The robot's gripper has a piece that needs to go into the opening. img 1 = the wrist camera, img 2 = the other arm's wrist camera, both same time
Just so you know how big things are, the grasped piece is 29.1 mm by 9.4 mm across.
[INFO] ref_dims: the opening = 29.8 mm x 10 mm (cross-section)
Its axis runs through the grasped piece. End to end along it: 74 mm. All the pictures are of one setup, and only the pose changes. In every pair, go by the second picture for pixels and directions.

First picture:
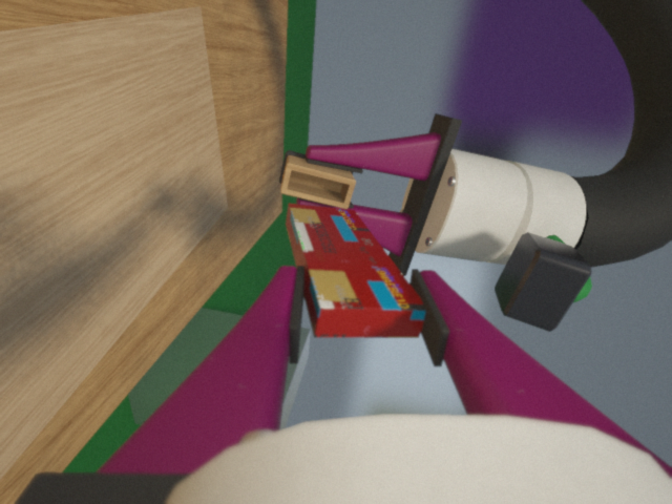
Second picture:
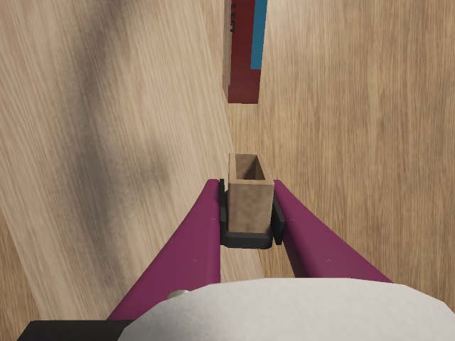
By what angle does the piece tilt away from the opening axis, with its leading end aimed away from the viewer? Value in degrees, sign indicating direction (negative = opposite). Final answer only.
7
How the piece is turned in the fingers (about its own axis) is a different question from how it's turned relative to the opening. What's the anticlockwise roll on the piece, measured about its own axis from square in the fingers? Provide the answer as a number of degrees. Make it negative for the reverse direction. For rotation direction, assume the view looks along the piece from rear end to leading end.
-8
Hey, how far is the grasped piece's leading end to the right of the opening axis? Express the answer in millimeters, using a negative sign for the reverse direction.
-5.5
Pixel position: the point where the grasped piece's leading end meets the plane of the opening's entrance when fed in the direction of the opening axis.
(234, 165)
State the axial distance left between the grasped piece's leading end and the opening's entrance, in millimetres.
27.2 mm

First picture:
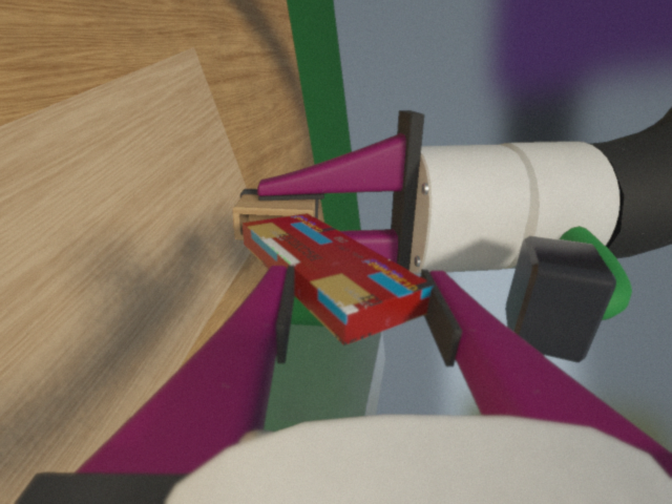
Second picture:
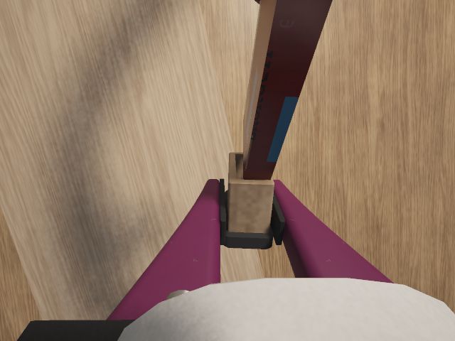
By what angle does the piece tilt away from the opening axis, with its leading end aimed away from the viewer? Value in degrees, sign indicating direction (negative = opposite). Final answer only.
31
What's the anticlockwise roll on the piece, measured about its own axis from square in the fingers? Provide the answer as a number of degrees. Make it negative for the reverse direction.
1
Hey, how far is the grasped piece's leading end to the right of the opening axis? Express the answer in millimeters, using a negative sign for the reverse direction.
2.3
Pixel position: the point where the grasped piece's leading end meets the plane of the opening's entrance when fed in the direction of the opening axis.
(254, 167)
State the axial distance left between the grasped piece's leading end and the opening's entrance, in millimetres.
7.8 mm
